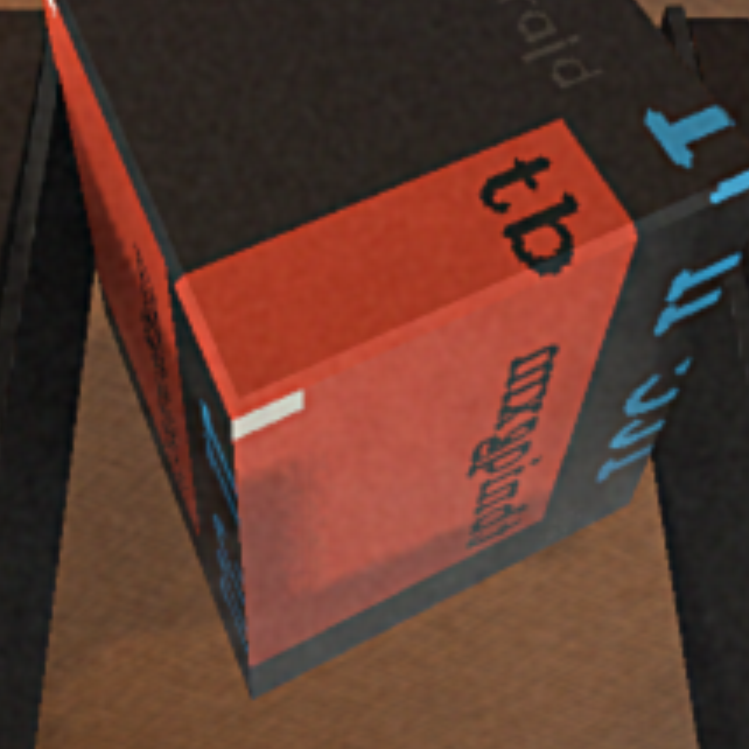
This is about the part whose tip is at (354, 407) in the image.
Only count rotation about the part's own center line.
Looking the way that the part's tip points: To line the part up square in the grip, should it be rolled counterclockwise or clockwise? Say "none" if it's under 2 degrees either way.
Clockwise
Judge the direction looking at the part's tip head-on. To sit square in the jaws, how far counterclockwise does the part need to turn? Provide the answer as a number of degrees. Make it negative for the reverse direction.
25
